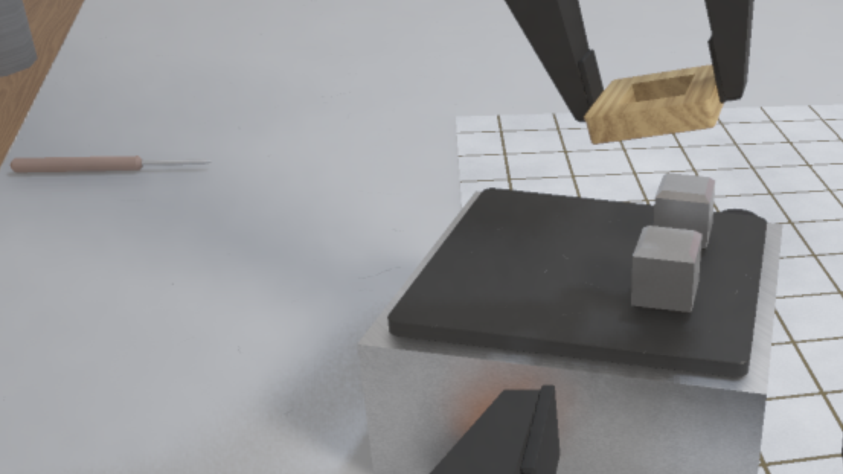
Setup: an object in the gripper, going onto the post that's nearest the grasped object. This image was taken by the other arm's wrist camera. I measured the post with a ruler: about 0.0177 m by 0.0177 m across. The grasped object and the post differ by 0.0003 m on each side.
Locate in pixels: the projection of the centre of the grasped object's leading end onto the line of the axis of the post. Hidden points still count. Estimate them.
[674, 118]
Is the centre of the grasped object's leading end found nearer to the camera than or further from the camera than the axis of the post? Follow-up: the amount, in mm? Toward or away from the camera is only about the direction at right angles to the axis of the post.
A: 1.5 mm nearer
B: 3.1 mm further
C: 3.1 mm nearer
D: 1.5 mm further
D
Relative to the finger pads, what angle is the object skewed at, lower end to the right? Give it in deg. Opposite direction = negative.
0
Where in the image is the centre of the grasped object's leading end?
[663, 115]
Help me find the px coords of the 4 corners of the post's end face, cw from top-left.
[649, 225], [694, 230], [688, 252], [641, 247]
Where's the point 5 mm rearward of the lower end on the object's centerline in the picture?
[659, 98]
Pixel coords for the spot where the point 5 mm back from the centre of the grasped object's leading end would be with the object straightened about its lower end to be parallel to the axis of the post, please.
[664, 98]
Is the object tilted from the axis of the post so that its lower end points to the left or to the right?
Right
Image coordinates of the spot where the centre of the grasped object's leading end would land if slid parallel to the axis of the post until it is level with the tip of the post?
[657, 235]
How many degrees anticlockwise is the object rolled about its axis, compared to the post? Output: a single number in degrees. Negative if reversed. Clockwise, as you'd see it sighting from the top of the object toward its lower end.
-2
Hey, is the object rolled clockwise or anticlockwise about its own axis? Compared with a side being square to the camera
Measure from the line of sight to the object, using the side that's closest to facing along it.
Clockwise
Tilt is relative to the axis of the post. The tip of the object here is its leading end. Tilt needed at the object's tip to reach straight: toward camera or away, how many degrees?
Away, 3°
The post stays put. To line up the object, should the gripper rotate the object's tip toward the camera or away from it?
Rotate the tip 3° away from the camera.
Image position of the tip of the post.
[668, 238]
